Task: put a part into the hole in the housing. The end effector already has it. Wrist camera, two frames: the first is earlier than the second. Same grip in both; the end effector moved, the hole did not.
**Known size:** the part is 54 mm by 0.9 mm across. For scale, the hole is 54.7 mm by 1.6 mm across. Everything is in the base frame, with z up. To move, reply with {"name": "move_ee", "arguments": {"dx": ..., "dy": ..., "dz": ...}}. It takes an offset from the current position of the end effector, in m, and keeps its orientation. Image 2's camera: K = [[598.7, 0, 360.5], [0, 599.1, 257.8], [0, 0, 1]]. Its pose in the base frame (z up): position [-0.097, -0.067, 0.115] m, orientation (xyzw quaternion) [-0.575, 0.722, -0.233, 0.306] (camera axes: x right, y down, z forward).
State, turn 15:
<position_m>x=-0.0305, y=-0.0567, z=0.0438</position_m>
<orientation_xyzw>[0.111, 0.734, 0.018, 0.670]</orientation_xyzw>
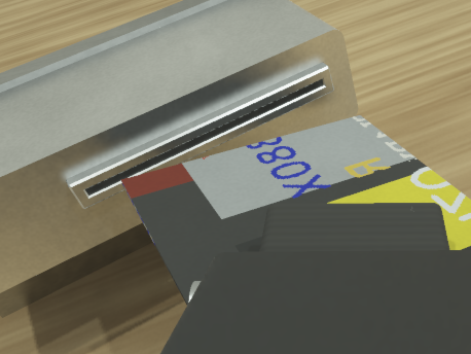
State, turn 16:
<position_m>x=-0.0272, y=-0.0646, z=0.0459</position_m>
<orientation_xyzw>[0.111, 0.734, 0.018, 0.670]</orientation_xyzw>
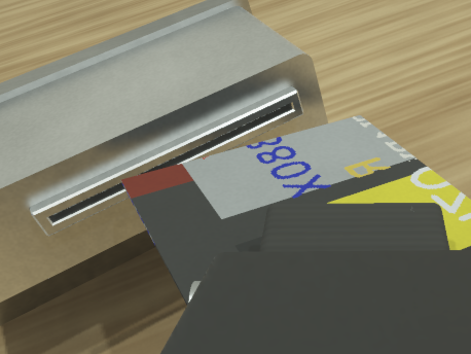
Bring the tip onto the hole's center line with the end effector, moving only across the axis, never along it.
{"name": "move_ee", "arguments": {"dx": -0.0055, "dy": 0.0134, "dz": 0.0017}}
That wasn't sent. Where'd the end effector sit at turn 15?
x=-0.0305, y=-0.0567, z=0.0438
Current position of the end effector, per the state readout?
x=-0.0272, y=-0.0646, z=0.0459
